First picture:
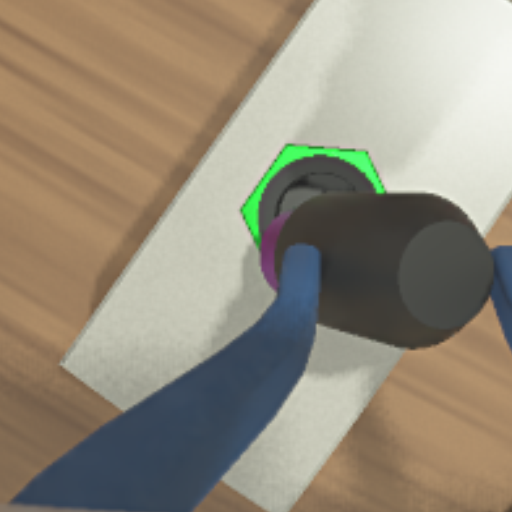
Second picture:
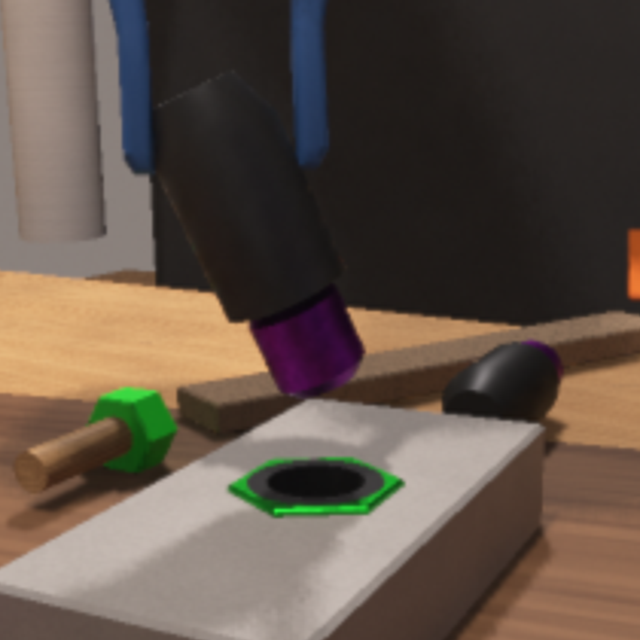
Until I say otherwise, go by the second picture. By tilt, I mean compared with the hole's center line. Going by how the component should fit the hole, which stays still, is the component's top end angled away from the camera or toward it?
The top end is angled 3 degrees toward the camera.
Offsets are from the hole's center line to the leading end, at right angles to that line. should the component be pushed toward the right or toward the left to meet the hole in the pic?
toward the left
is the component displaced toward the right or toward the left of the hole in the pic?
toward the right
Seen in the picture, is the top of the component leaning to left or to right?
left
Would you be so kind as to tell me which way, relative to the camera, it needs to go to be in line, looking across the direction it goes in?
Toward the camera
